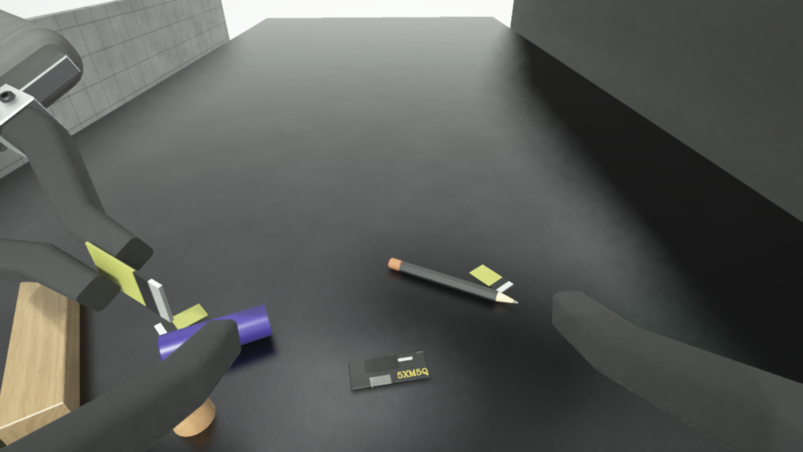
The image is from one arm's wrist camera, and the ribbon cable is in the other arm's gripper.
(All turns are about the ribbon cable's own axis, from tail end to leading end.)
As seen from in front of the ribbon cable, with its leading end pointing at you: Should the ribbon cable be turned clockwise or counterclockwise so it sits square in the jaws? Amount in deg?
Counterclockwise, 23°
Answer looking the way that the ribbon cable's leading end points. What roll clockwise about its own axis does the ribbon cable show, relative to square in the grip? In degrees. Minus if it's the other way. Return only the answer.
-23
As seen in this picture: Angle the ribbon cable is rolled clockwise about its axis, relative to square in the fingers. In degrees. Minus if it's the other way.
23
